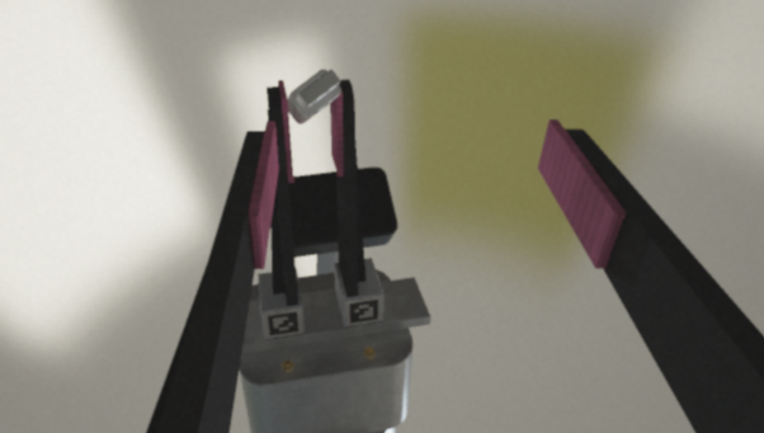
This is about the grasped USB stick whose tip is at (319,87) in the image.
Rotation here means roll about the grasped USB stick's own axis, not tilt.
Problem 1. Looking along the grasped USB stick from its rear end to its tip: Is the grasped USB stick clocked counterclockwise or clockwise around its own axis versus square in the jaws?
Clockwise
